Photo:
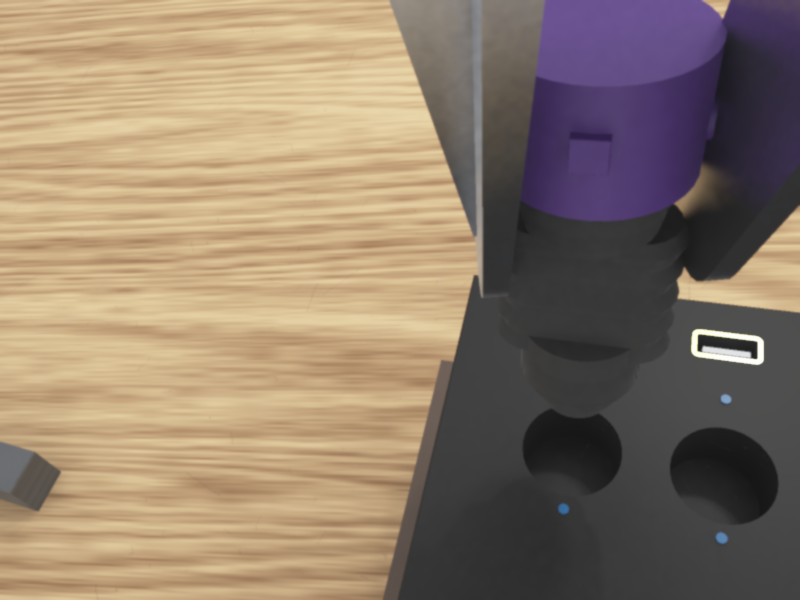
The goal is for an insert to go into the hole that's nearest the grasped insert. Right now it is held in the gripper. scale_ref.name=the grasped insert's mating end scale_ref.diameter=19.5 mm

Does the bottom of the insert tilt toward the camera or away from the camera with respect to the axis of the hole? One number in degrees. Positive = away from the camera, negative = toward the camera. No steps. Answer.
-12.2
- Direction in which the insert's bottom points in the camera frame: [0.10, 0.72, 0.69]
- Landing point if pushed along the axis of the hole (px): (571, 449)
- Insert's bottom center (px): (576, 391)
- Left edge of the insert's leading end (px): (543, 388)
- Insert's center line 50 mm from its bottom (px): (595, 153)
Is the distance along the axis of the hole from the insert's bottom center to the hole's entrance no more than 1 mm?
No
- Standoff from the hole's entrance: 25.5 mm
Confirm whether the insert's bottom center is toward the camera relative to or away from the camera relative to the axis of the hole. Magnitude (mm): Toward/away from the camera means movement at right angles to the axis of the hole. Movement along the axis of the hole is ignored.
0.0 mm
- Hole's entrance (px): (571, 449)
